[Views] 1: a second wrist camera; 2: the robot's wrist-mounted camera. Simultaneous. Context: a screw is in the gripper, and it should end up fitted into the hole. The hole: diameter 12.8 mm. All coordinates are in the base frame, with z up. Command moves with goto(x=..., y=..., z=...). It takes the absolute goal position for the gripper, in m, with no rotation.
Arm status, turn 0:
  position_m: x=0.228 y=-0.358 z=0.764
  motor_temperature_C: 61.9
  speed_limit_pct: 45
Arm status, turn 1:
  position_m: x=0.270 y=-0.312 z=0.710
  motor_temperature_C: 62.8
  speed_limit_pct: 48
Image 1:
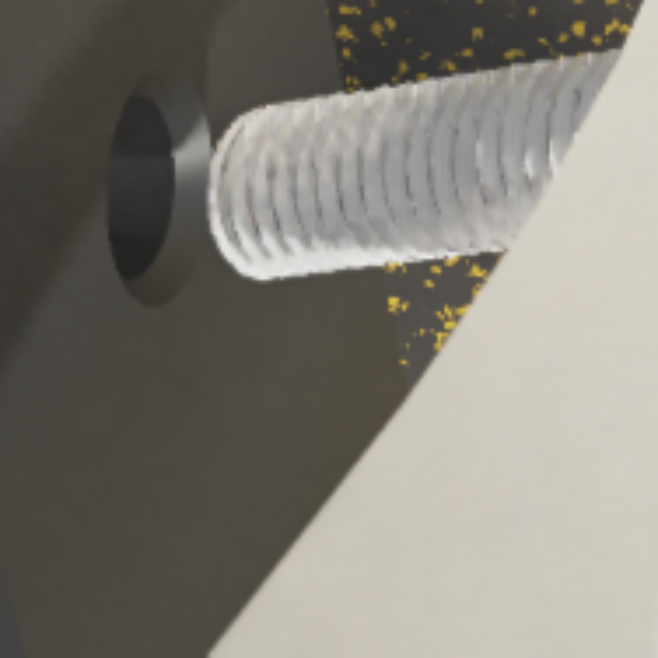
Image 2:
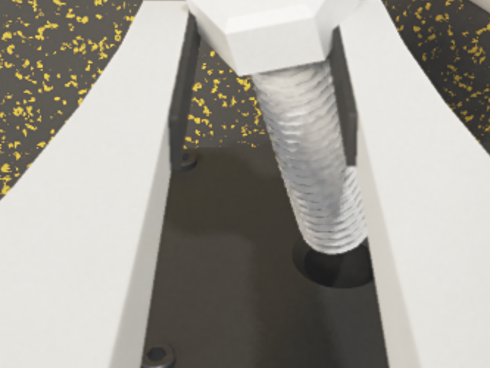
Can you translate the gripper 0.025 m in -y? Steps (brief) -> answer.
Now at x=0.270 y=-0.312 z=0.710
Move by x=0.000 y=-0.025 z=0.000
x: 0.270 + 0.000 = 0.270
y: -0.312 - 0.025 = -0.337
z: 0.710 + 0.000 = 0.710
Answer: goto(x=0.270, y=-0.337, z=0.710)
